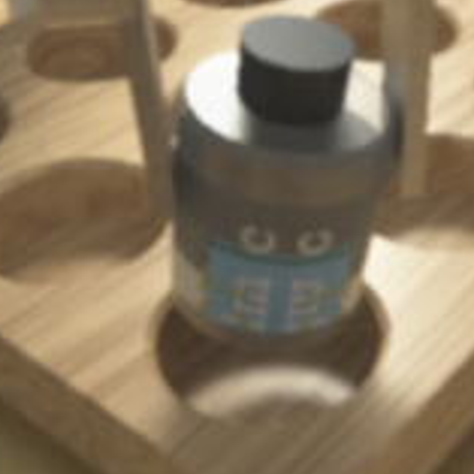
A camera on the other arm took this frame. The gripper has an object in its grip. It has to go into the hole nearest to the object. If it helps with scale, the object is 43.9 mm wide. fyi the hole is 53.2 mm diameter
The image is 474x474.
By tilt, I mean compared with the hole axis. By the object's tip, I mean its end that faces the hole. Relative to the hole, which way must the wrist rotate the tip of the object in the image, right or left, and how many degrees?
Right, 9.4 degrees

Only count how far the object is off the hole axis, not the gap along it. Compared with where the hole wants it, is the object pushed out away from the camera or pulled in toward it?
Pushed out

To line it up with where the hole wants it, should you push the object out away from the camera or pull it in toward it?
Pull in
